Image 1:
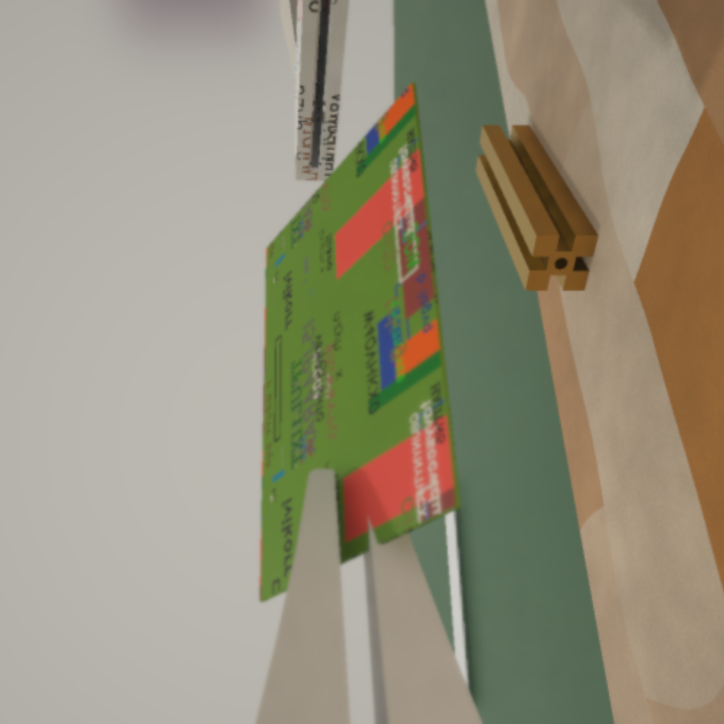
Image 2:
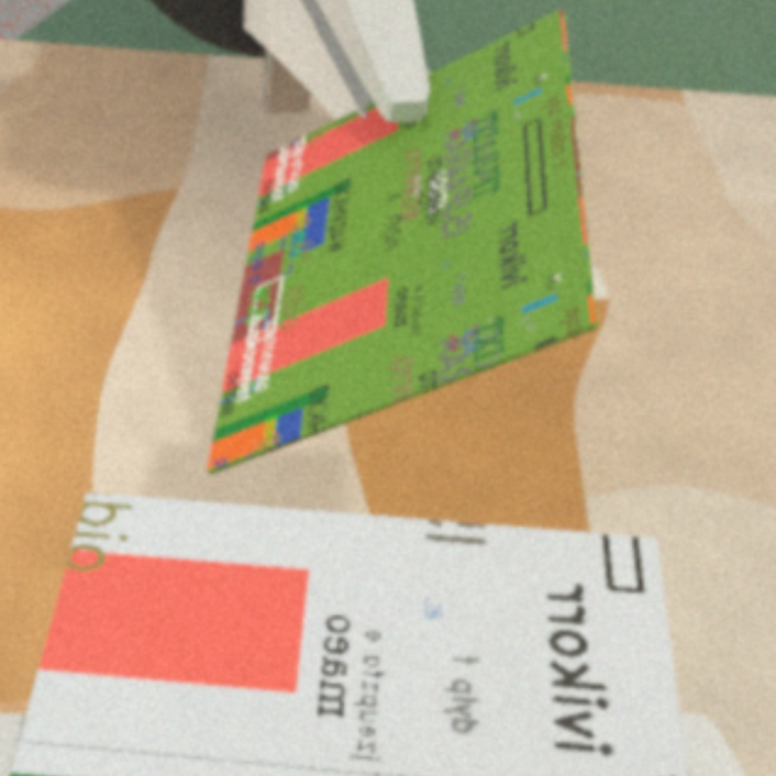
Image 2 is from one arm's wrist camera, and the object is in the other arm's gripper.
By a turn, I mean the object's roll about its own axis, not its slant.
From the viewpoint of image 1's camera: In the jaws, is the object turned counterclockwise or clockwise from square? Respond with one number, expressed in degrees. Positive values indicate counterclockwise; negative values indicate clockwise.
-30

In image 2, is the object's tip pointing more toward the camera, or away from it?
Toward
